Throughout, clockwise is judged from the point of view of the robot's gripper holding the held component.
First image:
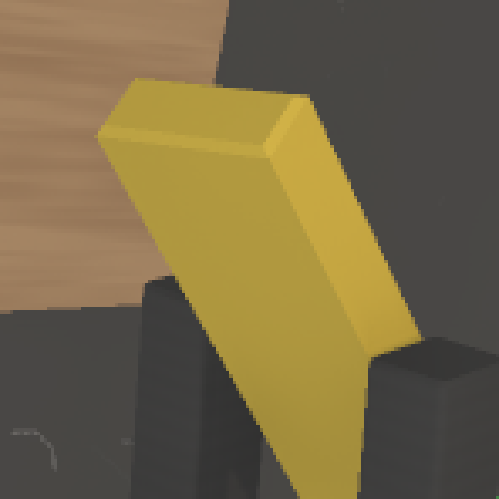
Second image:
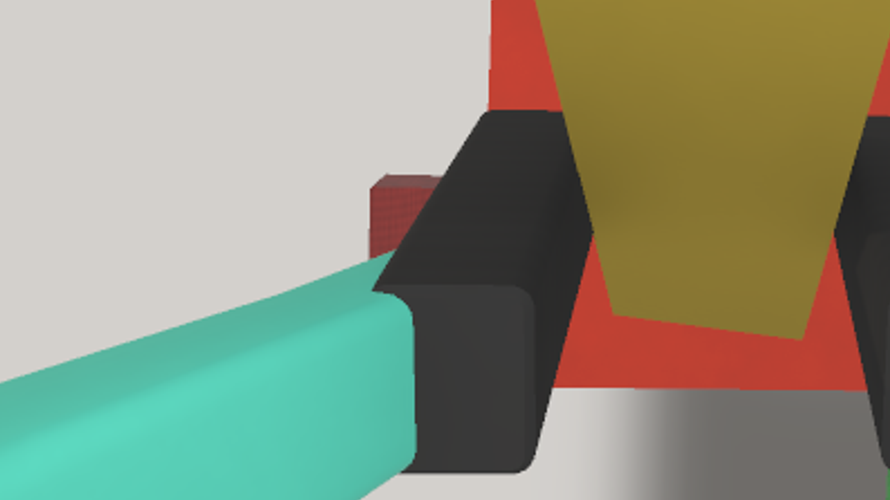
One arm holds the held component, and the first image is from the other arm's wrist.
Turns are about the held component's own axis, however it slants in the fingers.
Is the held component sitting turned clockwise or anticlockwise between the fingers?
clockwise
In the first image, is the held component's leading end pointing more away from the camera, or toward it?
toward
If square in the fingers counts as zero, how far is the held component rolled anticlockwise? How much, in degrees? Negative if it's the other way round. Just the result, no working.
-7
